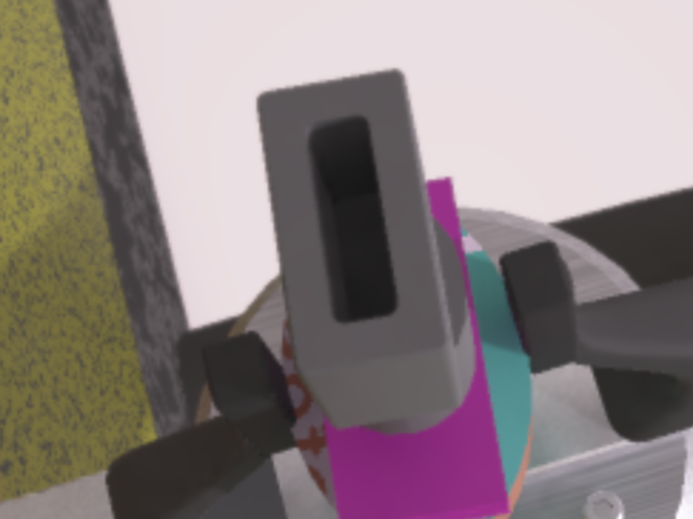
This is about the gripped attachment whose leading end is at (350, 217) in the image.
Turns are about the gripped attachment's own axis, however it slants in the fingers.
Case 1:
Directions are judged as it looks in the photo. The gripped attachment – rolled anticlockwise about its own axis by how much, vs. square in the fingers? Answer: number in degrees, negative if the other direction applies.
-6.8

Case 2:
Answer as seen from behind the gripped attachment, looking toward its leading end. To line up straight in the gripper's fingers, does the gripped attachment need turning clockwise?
yes
